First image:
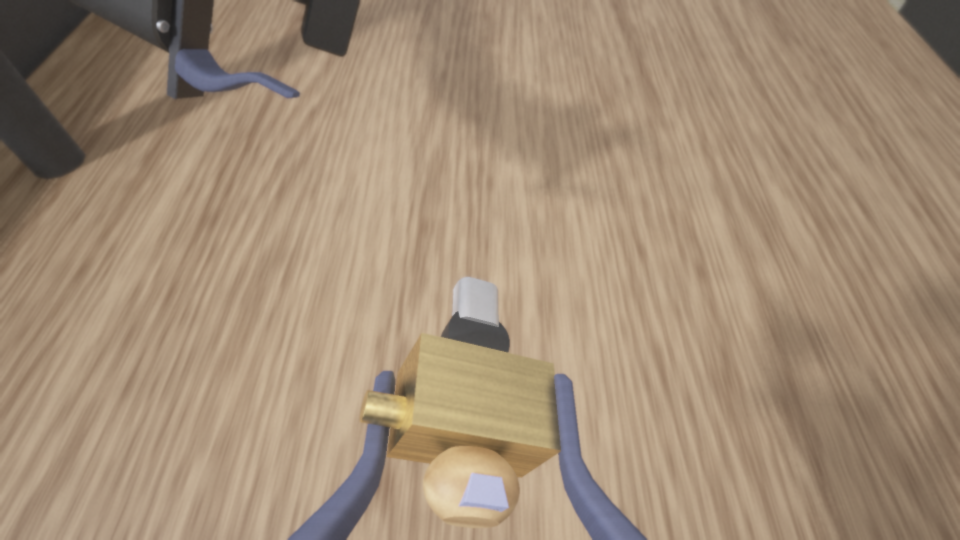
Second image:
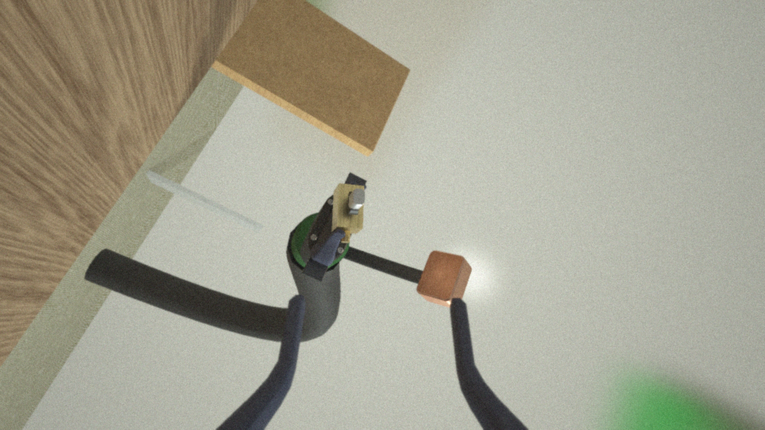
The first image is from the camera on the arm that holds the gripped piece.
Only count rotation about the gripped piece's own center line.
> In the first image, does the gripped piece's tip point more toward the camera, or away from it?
away
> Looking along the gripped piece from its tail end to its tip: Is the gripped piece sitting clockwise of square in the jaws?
yes
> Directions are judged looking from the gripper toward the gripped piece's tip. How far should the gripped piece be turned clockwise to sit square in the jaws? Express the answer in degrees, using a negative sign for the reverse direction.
-22
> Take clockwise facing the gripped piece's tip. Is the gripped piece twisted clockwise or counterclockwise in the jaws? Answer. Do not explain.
counterclockwise
